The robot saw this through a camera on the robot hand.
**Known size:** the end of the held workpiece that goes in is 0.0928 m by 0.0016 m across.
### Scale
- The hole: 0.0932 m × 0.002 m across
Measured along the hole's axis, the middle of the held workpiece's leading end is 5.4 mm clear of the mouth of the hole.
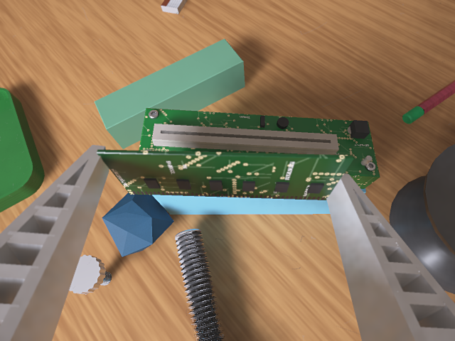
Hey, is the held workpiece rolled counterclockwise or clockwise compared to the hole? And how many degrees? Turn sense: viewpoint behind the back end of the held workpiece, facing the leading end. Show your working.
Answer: Across its leading end, its midline runs from (134,193) to (320,198)
Matched to the hole, that would run from (134,195) to (320,196)
So it's rolled about 2° clockwise
=> clockwise, 2°
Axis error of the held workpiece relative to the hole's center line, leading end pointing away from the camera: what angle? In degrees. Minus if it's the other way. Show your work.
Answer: Leading end at (225,195)
30 mm back along its center line: (222,165)
If it were straight, that would be at (231,169)
The difference has a component of 2.2 px away from the camera
At about 2.34 px/mm, that's 2.2 / 2.34 = 0.9 mm
Its back end leans asin(0.9 / 30) = 2° that way, so its leading end points toward the camera
=> -2
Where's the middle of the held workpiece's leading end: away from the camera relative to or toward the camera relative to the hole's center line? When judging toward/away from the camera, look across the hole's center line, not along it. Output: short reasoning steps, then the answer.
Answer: Leading end at (225,195), hole at (246,136)
Gap along the axis ≈ 5.4 mm
Pushed straight in, it lands at (225,199)
Its miss has a component of 66.0 px toward the camera
Scale that way ≈ 1.73 px/mm
Offset = 66.0 / 1.73 = 38.2 mm
=> toward
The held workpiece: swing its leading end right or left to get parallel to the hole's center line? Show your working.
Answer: Leading end at (225,195)
30 mm back along its center line: (222,165)
If it were straight, that would be at (231,169)
The difference has a component of 9.4 px left
At about 2.6 px/mm, that's 9.4 / 2.6 = 3.6 mm
Its back end leans asin(3.6 / 30) = 7° that way, so its leading end points right
=> left
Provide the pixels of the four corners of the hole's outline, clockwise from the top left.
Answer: (164,130), (326,139), (327,142), (164,133)
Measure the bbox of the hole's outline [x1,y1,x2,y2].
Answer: [164, 130, 327, 142]
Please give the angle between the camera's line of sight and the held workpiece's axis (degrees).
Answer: 23°
